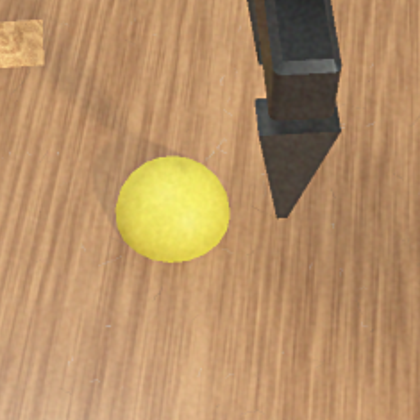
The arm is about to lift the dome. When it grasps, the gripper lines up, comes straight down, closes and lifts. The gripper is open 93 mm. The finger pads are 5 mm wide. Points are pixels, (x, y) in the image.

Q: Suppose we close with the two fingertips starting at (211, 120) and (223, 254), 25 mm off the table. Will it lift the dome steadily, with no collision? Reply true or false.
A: false
